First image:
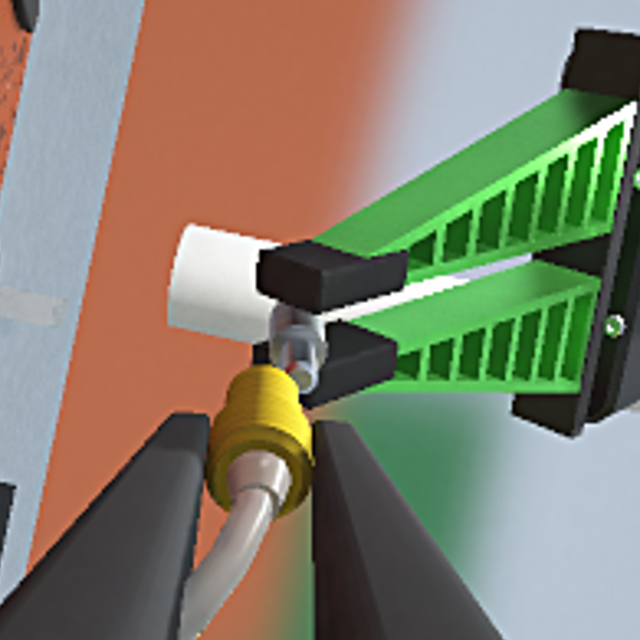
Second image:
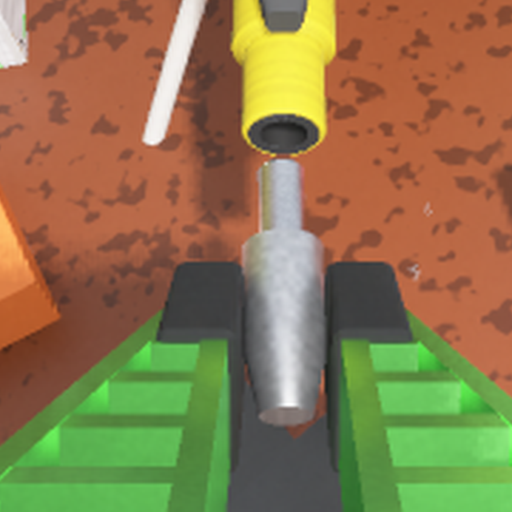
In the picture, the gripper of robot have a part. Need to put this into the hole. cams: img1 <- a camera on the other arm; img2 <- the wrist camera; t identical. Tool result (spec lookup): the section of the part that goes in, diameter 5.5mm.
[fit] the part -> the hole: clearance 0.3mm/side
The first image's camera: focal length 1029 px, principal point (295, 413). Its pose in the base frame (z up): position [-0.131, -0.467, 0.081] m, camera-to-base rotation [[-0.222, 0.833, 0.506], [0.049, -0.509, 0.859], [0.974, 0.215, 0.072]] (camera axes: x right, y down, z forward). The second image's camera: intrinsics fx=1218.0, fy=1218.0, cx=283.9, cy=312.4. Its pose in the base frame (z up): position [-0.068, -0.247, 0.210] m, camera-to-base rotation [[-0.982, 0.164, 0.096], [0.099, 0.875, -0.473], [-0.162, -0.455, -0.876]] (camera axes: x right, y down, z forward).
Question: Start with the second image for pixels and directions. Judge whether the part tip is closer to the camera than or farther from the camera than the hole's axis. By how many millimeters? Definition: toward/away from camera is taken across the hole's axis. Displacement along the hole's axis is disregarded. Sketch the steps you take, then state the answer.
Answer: The second image: leading end at (281, 165), hole at (283, 134)
The first image: leading end at (299, 380), hole at (262, 398)
Let g be the gap along the axis, d the offset away from the second image's camera, and s the offset to the right in the second image
s ≈ -0.3 mm
In the second image it looks 3.7 mm out along the axis: 0.83 g + 0.56 d = 3.7
In the first image it looks 5.4 mm across the axis (right is positive): -1.0 d = 5.4
Solving: g = 8.1 mm, d = -5.4 mm
Answer: closer, 5.4 mm
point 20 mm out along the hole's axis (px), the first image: (265, 347)
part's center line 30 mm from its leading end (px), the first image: (295, 309)
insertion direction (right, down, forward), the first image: [0.01, 0.42, -0.91]
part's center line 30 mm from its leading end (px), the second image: (286, 402)
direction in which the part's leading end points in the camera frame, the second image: [-0.02, -0.91, 0.42]
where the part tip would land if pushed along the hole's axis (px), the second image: (281, 109)
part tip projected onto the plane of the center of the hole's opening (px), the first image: (300, 402)
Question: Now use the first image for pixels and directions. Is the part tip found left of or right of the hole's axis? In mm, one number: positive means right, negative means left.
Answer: 5.4
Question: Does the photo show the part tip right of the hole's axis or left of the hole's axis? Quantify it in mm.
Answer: right, 5.4 mm
